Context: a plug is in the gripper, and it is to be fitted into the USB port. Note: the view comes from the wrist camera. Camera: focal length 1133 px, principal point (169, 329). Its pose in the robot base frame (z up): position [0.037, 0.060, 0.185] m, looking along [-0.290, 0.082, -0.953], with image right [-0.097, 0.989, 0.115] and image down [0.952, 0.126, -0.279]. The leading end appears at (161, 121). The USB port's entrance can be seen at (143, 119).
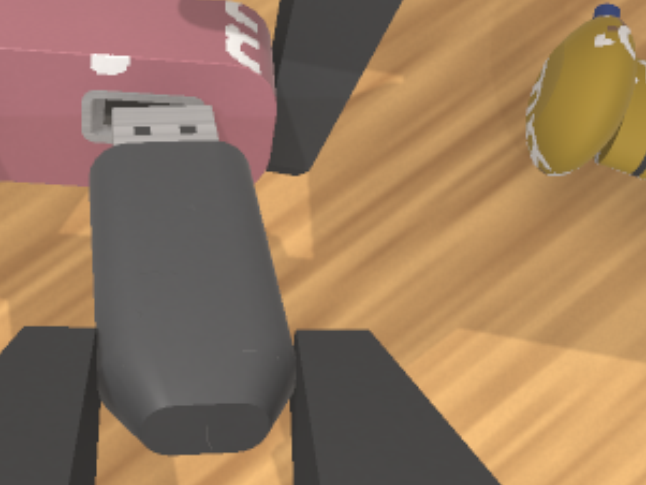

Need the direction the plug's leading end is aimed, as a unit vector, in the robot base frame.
[-0.83, -0.10, -0.55]

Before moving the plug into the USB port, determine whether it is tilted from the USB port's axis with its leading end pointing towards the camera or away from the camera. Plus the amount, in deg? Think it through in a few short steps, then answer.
If it were straight, the plug would be seen about 32° from end-on
It's seen about 31° from end-on
Its tail end leans 32 - 31 = 1° towards the camera, so its leading end points away from the camera
So: away, 1°

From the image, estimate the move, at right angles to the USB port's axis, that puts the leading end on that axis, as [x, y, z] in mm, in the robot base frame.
[0.3, -2.2, -0.5]

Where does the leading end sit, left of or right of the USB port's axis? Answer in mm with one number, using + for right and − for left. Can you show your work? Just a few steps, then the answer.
Leading end at (161, 121), USB port at (143, 119)
Gap along the axis ≈ 0.8 mm
Pushed straight in, it lands at (161, 118)
Its miss has a component of 18.4 px right
Scale that way ≈ 8.3 px/mm
Offset = 18.4 / 8.3 = 2.2 mm
So: +2.2

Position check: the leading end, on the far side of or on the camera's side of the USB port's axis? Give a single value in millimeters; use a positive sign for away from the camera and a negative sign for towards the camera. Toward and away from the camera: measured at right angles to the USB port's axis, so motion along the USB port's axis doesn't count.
-0.4

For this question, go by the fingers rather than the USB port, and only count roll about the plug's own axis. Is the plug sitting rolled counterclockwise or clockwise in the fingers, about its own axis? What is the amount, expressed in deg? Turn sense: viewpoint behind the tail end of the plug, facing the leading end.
clockwise, 1°

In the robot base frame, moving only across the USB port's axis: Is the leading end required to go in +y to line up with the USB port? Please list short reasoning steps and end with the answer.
Move right ≈ -2.2 mm, along [-0.04, 1.00, 0.07]
Move away from the camera ≈ 0.4 mm, along [0.51, 0.08, -0.86]
y: -2.2 × 1.0 + 0.4 × 0.08 = -2.2 mm
So: no

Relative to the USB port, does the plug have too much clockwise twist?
No.

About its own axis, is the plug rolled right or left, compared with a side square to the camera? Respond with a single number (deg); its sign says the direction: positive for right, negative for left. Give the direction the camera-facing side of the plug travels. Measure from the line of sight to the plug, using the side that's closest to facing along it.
+8

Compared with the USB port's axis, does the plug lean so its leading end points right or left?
left
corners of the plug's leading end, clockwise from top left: (111, 106), (211, 103), (210, 136), (111, 139)
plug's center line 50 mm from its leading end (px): (203, 418)
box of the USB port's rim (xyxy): [90, 97, 196, 141]
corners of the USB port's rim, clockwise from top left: (91, 97), (196, 105), (193, 141), (90, 134)
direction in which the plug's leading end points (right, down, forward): [-0.08, -0.65, 0.75]
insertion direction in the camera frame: [0.02, -0.67, 0.74]
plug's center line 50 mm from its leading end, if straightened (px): (144, 430)
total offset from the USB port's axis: 2.3 mm
